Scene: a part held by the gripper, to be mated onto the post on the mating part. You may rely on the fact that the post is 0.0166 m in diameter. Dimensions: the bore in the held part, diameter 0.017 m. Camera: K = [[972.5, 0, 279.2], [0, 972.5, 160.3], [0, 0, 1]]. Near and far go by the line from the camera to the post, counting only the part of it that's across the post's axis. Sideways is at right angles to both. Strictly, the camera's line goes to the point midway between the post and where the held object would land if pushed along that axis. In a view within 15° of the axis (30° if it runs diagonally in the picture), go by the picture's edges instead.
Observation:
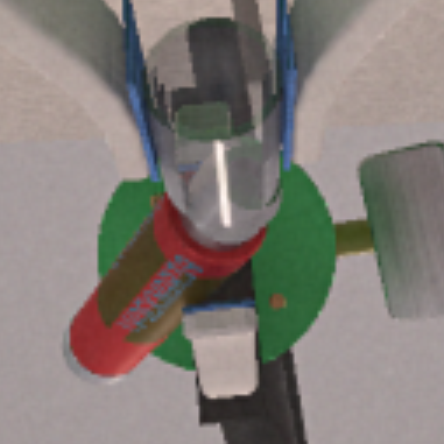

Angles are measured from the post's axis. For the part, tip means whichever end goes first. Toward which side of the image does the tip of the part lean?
Right

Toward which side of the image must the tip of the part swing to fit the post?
Left

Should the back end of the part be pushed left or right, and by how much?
Right, 15.8°

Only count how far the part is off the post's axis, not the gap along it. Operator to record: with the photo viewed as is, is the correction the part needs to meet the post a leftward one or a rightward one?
Rightward

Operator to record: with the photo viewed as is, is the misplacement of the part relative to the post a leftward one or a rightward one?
Leftward

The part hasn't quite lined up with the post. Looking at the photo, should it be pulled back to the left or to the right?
It should be pulled back to the right.

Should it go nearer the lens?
No

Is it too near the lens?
Yes

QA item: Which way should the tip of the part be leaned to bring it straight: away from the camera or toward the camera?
The tip should be leaned 15.4° toward the camera.

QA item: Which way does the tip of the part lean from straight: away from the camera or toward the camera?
The tip leans 15.4° away from the camera.
